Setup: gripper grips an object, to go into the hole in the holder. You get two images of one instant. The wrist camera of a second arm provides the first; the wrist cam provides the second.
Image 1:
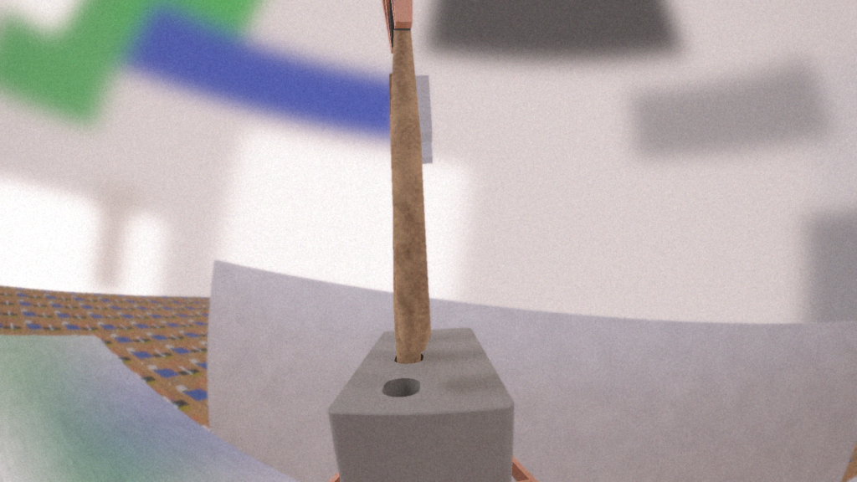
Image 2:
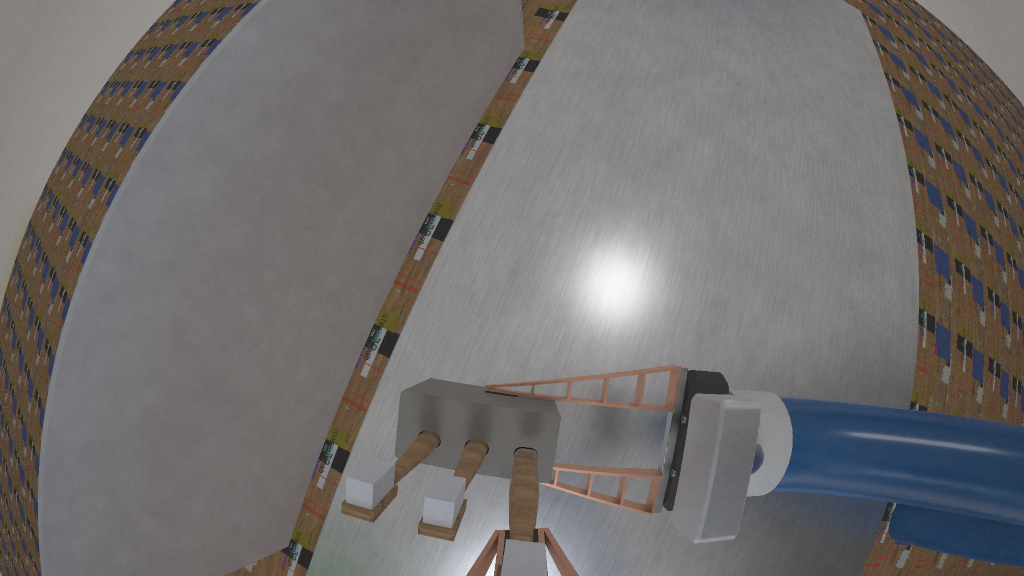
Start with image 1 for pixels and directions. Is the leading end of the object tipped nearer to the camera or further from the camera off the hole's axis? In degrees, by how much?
0°
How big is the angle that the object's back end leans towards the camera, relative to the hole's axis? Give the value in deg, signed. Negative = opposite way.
0
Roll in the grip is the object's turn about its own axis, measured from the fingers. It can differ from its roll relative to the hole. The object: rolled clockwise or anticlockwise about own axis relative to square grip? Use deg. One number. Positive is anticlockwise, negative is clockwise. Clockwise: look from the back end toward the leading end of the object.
-11
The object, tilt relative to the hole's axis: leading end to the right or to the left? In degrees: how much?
0°
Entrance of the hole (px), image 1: (401, 387)
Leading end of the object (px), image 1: (416, 348)
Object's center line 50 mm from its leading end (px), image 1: (406, 138)
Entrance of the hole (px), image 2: (525, 455)
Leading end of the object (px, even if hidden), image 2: (526, 453)
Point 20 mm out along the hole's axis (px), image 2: (524, 468)
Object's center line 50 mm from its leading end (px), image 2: (524, 493)
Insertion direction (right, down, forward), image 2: [0.05, 0.11, 0.99]
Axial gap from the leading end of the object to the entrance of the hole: 9.6 mm
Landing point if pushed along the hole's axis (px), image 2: (526, 447)
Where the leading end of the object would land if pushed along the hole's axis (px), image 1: (418, 386)
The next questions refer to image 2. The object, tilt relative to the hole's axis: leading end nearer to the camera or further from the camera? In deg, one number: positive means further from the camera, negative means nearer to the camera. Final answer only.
0
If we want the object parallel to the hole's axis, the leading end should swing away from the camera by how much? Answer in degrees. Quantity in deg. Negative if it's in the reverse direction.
0
